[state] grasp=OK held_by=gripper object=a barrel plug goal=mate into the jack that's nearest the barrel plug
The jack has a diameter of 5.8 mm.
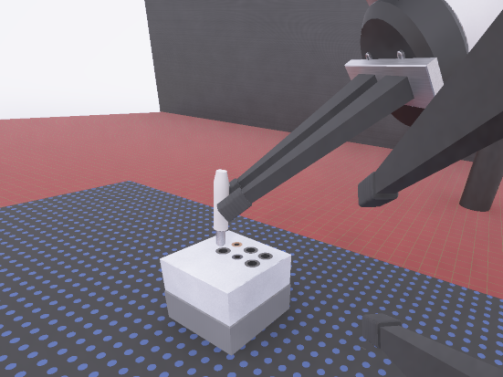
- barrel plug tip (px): (220, 244)
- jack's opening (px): (223, 250)
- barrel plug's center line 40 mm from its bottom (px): (221, 179)
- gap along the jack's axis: 6.3 mm
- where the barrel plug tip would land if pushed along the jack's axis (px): (221, 253)

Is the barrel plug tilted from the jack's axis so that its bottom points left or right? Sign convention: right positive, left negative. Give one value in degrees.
-4

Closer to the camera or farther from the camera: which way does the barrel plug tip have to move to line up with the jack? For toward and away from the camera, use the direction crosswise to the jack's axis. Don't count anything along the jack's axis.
farther
